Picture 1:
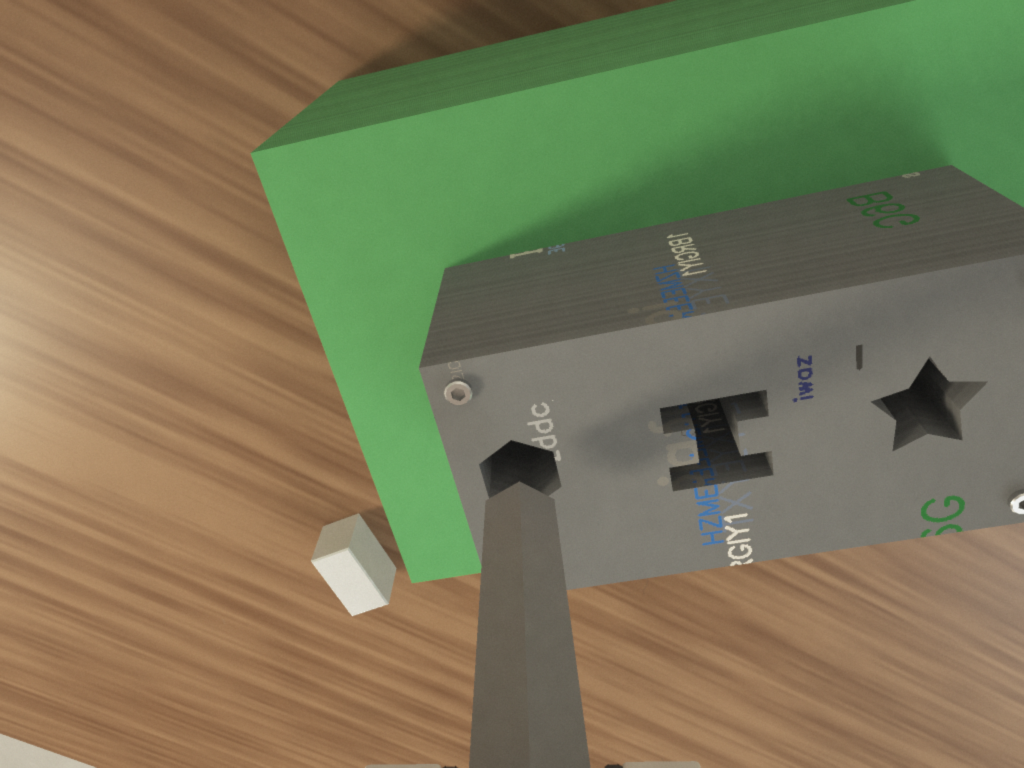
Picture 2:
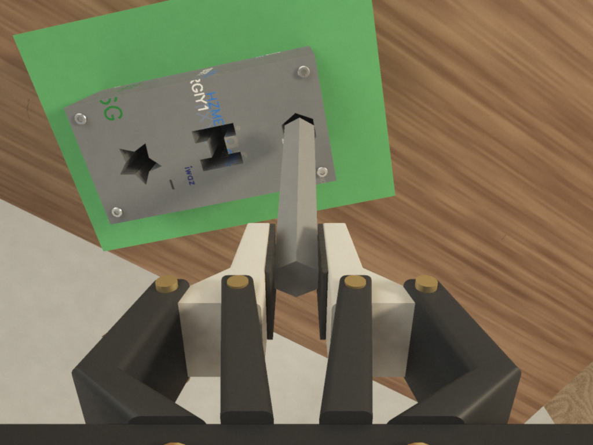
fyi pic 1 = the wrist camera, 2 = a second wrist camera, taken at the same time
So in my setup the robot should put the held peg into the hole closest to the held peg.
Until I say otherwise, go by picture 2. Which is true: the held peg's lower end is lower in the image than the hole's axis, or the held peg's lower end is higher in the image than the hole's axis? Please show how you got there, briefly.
Tip at (299, 133), hole at (299, 131)
Gap along the axis ≈ 10.0 mm
Pushed straight in, it lands at (298, 127)
Its miss has a component of 3.9 px up in the image
Scale that way ≈ 2.36 px/mm
Offset = 3.9 / 2.36 = 1.7 mm
Final answer: Higher
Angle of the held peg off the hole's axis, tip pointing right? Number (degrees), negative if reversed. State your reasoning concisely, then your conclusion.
Tip at (299, 133)
50 mm back along its center line: (297, 207)
If it were straight, that would be at (303, 173)
The difference has a component of 5.7 px left
At about 3.22 px/mm, that's 5.7 / 3.22 = 1.8 mm
Its tail end leans asin(1.8 / 50) = 2° that way, so its tip points right
Final answer: 2
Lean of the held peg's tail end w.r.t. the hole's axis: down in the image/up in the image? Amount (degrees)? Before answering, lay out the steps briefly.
Tip at (299, 133)
50 mm back along its center line: (297, 207)
If it were straight, that would be at (303, 173)
The difference has a component of 35.5 px down in the image
At about 3.02 px/mm, that's 35.5 / 3.02 = 11.8 mm
Its tail end leans asin(11.8 / 50) = 14° that way, so its tip points up in the image
Final answer: 14 degrees down
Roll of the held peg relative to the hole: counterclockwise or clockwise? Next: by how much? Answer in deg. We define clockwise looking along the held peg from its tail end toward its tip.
11 degrees clockwise
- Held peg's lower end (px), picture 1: (520, 518)
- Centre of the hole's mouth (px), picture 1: (520, 475)
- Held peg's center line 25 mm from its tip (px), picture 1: (522, 594)
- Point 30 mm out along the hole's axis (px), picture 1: (517, 595)
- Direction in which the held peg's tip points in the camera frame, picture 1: [-0.01, -0.27, 0.96]
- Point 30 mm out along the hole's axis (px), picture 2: (301, 151)
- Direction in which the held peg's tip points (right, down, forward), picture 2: [0.02, -0.62, 0.79]
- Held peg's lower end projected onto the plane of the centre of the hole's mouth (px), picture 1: (521, 483)
